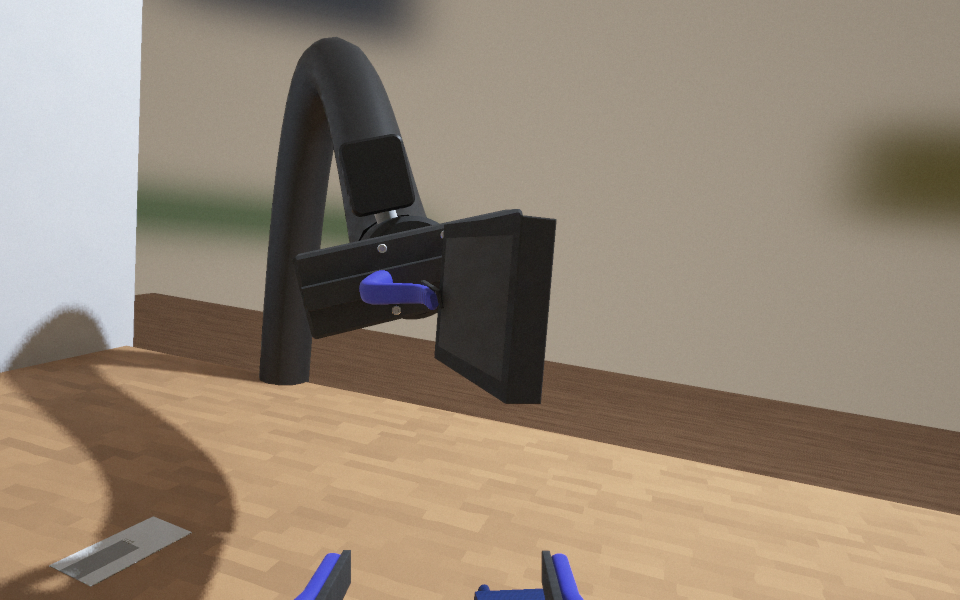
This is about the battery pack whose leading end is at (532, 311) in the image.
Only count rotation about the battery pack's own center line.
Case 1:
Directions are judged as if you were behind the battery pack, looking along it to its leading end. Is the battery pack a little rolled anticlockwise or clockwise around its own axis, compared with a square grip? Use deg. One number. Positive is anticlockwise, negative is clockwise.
17
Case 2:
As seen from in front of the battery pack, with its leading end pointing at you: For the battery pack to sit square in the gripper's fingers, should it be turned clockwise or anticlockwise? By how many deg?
Anticlockwise, 17°
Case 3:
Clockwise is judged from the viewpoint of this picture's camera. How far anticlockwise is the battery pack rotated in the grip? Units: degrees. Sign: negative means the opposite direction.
-17
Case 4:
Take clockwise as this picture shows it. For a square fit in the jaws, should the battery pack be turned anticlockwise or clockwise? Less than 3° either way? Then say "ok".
Anticlockwise
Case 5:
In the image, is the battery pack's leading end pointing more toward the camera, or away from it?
Toward
